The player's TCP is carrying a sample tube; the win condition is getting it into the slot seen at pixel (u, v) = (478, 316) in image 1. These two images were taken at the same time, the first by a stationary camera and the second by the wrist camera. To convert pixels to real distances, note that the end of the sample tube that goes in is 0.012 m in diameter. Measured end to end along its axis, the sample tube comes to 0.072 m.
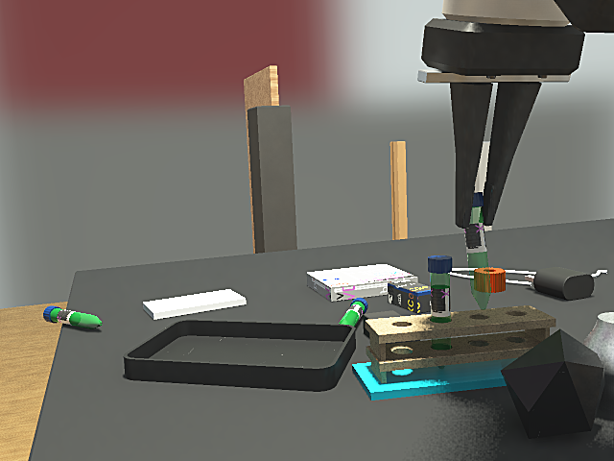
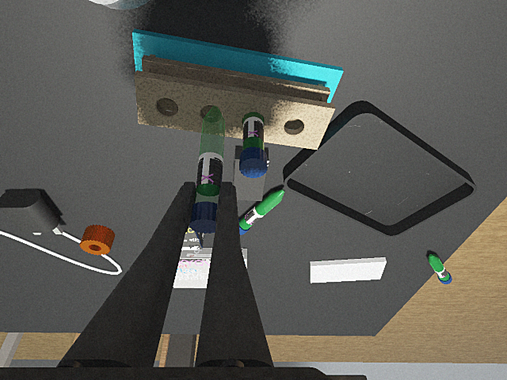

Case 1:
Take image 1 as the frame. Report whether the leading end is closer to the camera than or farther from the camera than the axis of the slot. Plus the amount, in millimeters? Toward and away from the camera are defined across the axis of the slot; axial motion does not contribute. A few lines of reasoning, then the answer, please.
Image 1: leading end at (483, 309), slot at (478, 316)
Image 2: leading end at (215, 107), slot at (211, 114)
Let g be the gap along the axis, d the offset away from image 1's camera, and s the offset to the right in image 1
s ≈ 2.9 mm
In image 1 it looks 4.4 mm out along the axis: 0.96 g + 0.28 d = 4.4
In image 2 it looks -4.3 mm out along the axis: 0.59 g + 0.74 d - 0.32 s = -4.3
Solving: g = 7.7 mm, d = -10.7 mm
Answer: 10.7 mm closer
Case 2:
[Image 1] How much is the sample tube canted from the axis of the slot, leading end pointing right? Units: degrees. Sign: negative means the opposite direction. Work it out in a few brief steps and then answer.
Leading end at (483, 309)
50 mm back along its center line: (474, 229)
If it were straight, that would be at (483, 229)
The difference has a component of 8.9 px left
At about 1.68 px/mm, that's 8.9 / 1.68 = 5.3 mm
Its rear end leans asin(5.3 / 50) = 6° that way, so its leading end points right
Answer: 6
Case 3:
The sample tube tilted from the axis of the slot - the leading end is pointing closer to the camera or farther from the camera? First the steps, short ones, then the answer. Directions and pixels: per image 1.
If it were straight, the sample tube would be seen about 75° from end-on
It's seen about 83° from end-on
Its rear end leans 83 - 75 = 8° farther from the camera, so its leading end points closer to the camera
Answer: closer
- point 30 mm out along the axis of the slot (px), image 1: (478, 270)
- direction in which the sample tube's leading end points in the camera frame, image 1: [0.11, 0.99, -0.03]
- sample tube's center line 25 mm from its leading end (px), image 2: (212, 142)
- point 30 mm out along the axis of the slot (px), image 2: (206, 148)
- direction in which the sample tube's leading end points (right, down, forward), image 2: [0.00, -0.86, 0.51]
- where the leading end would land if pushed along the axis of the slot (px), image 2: (216, 99)
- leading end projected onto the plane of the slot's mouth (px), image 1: (483, 321)
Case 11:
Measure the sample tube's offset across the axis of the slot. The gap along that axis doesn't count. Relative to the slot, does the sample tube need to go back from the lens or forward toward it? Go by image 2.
Back from the lens, 11.1 mm.
